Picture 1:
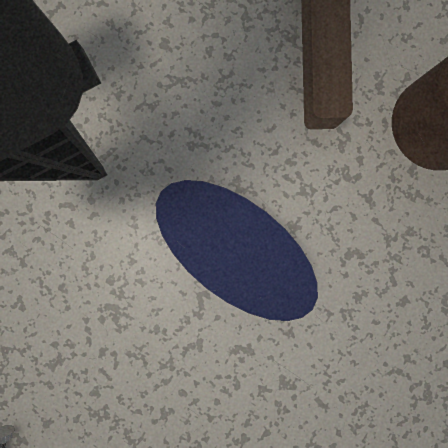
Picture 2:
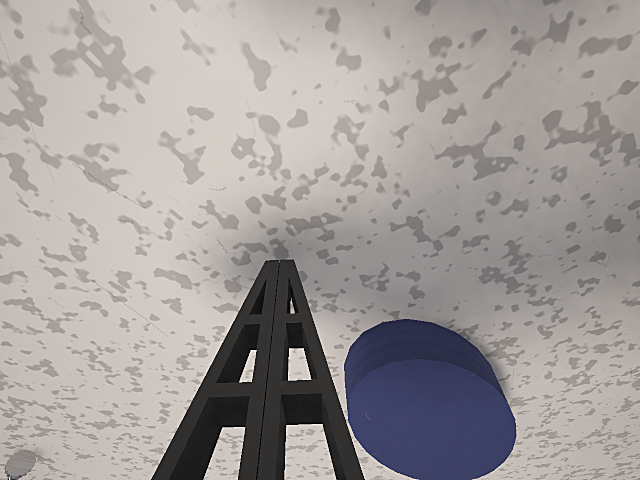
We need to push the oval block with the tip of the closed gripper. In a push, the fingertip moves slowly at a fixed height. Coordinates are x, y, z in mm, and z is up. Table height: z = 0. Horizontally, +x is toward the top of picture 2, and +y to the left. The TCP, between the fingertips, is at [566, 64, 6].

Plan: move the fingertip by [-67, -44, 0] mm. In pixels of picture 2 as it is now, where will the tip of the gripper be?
[400, 385]

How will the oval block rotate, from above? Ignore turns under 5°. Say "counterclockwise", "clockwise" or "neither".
neither
